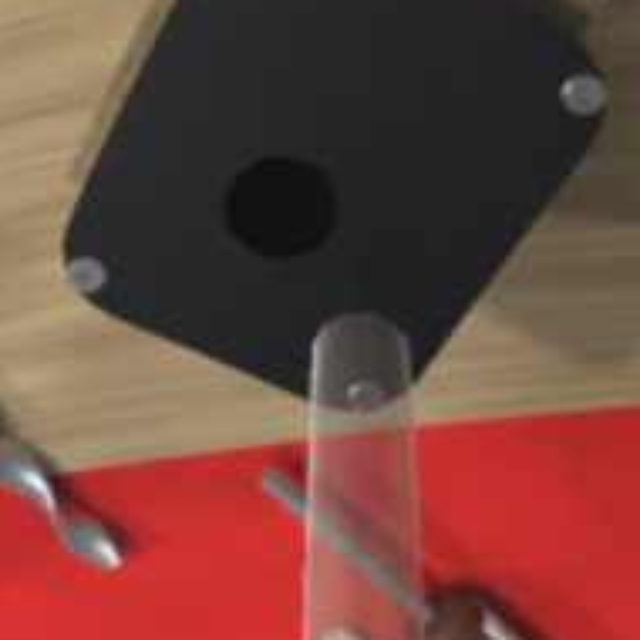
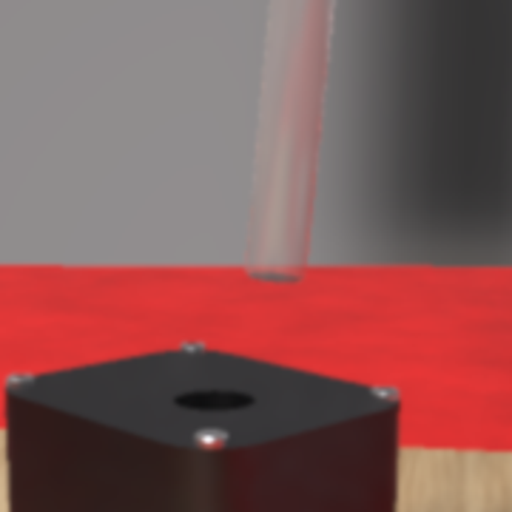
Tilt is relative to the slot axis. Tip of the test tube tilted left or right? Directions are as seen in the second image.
Left
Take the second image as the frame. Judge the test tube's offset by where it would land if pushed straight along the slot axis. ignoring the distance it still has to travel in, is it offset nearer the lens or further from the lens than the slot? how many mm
further from the lens, 7.3 mm
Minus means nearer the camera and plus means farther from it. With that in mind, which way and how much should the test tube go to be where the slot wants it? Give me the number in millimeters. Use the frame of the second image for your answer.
-7.3 mm
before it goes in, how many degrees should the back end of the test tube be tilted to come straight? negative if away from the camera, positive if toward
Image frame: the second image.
-1.8°
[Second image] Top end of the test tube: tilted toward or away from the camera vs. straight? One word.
toward
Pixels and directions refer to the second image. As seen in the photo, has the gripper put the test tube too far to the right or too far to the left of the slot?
It has put it too far to the right.
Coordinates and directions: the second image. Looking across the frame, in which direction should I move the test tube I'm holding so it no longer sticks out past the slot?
To the left.
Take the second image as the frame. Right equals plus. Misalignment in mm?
11.2 mm
